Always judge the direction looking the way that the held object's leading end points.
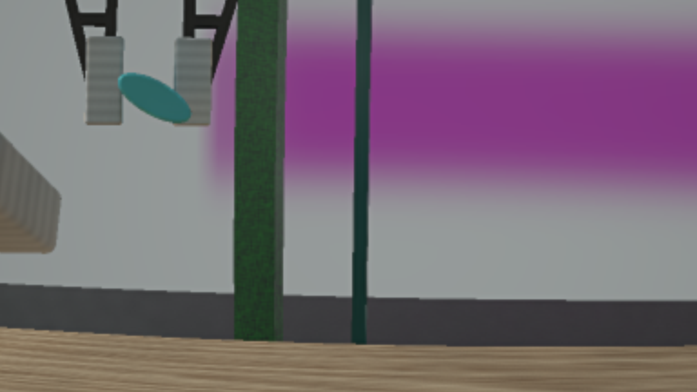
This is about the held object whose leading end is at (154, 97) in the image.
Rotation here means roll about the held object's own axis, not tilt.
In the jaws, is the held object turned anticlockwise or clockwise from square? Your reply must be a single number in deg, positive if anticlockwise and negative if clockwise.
28
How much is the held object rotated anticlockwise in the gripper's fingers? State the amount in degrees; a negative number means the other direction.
28
